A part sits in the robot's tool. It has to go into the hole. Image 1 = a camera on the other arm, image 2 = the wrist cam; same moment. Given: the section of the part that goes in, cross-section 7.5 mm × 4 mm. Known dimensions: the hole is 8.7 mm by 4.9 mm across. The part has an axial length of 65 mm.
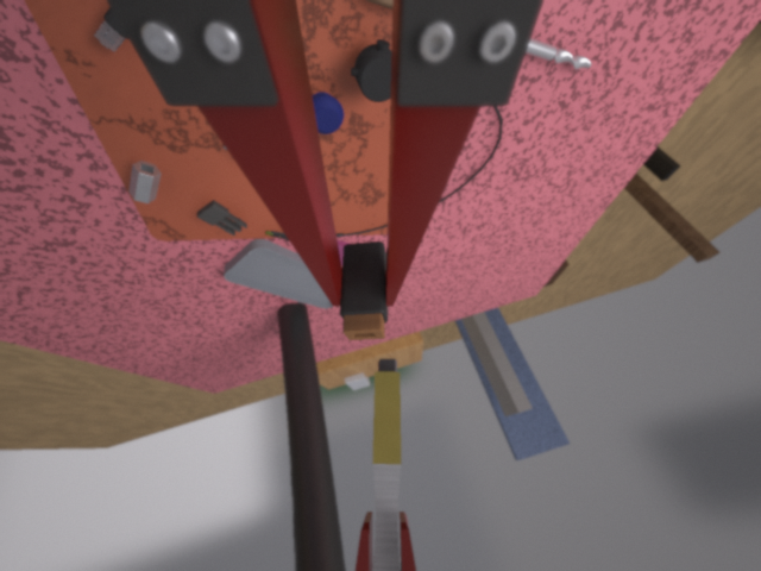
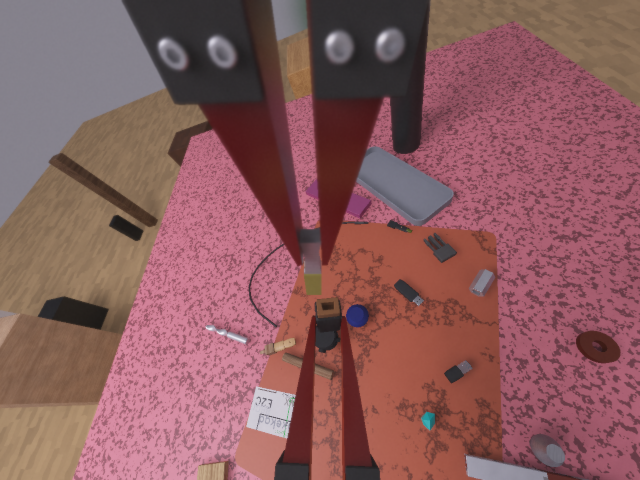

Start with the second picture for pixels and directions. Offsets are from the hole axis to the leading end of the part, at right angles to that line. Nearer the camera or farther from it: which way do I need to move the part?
Nearer the camera.
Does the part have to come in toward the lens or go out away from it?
in
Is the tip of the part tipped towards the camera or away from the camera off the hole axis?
Away
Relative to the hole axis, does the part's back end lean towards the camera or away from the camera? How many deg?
Towards, 2 degrees
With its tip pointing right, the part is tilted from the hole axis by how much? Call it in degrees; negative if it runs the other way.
-1
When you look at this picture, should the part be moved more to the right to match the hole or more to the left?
right
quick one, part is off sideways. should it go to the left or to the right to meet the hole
to the right
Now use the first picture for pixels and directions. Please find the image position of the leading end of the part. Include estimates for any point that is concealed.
(387, 359)
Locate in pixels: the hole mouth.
(364, 335)
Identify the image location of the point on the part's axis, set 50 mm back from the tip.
(386, 523)
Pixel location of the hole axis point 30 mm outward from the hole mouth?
(363, 423)
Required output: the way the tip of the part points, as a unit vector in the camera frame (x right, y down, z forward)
[0.02, -0.88, 0.48]
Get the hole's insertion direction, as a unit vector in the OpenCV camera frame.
[-0.01, -0.89, 0.46]
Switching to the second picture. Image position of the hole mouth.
(328, 305)
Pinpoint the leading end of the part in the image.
(314, 291)
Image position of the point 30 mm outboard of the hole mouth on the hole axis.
(327, 287)
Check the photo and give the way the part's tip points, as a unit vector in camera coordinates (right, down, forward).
[0.01, 0.54, 0.84]
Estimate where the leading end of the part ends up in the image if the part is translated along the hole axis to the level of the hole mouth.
(315, 296)
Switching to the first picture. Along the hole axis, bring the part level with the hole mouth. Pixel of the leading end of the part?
(387, 340)
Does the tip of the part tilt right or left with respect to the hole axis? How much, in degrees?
Right, 2 degrees
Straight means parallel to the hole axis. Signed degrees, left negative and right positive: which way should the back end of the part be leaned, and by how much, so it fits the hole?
+2°
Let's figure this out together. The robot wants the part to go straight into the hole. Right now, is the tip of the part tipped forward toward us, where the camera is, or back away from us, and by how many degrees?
Back away from us, 2 degrees.
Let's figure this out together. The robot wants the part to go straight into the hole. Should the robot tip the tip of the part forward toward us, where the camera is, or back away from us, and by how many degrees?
Forward toward us, 2 degrees.
